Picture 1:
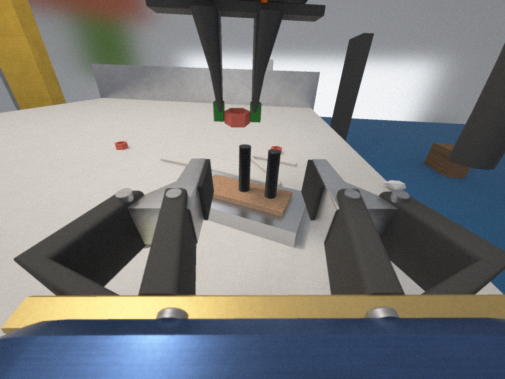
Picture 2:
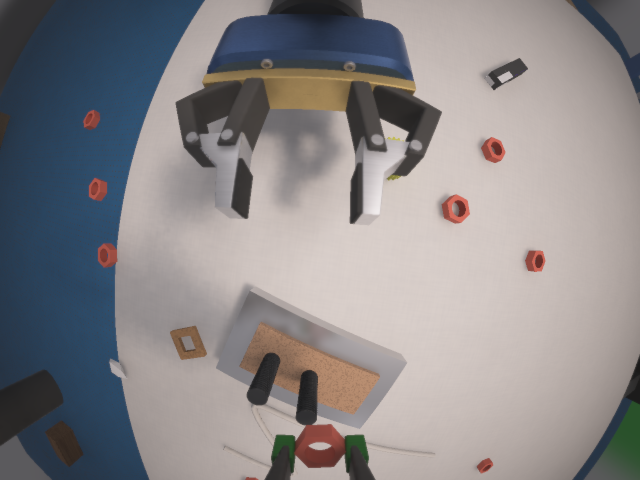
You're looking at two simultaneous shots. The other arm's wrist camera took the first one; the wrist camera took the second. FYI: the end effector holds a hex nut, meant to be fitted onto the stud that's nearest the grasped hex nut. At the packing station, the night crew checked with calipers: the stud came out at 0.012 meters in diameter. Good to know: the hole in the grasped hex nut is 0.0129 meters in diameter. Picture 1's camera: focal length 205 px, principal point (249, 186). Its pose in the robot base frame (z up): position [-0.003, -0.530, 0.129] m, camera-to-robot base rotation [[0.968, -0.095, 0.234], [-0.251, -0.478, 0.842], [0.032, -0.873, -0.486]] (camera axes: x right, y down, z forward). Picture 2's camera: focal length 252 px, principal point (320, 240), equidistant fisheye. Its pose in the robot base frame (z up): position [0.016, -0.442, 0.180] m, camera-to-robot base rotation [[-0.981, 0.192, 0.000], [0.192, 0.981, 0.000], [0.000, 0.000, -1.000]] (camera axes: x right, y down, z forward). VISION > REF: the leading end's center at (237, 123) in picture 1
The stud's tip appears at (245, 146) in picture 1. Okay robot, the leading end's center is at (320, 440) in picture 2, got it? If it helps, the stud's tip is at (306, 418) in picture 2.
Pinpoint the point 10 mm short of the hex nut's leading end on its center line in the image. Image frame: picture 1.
(237, 111)
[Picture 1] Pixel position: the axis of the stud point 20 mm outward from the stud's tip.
(245, 124)
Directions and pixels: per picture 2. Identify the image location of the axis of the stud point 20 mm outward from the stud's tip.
(304, 443)
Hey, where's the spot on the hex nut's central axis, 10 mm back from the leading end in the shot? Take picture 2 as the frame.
(320, 452)
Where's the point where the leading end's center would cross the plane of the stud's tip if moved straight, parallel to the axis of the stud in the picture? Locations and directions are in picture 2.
(320, 413)
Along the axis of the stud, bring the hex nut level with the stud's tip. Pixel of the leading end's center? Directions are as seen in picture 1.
(237, 147)
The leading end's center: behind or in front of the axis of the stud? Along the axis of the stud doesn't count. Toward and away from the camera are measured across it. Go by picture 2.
In front
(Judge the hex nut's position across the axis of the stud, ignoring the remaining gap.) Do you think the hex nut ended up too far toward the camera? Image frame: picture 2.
Yes
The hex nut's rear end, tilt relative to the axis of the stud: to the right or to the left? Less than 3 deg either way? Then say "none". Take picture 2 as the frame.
none
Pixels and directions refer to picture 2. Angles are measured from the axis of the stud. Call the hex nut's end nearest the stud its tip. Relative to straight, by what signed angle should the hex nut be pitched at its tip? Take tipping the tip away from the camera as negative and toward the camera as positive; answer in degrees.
+8.4°
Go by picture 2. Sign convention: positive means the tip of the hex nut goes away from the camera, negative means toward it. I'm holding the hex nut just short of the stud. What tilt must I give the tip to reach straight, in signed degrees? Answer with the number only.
-8.4
